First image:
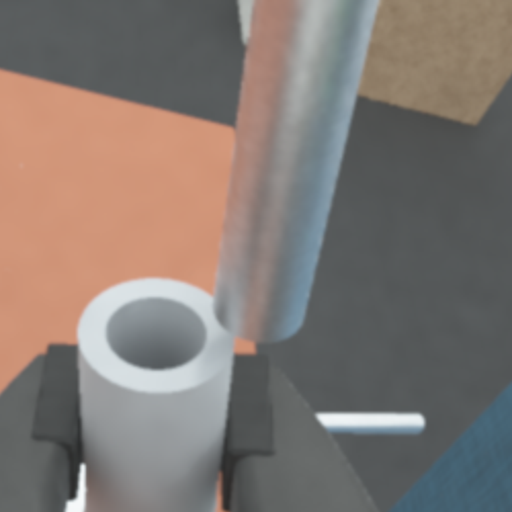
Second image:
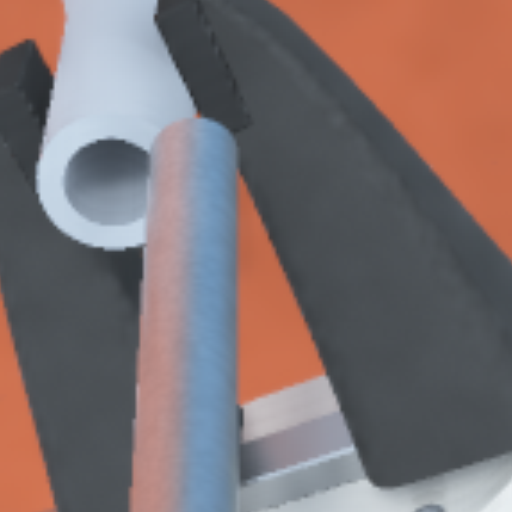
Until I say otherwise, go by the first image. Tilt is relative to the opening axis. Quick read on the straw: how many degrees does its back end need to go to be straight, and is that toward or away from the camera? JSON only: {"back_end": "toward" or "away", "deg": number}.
{"back_end": "away", "deg": 2}

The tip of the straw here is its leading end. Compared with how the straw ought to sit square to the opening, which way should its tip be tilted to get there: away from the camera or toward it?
Toward it

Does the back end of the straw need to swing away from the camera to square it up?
Yes

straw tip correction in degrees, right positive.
2

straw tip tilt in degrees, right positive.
-2

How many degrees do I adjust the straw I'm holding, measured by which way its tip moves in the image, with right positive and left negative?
2°

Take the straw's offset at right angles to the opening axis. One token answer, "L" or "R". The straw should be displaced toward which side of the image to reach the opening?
L
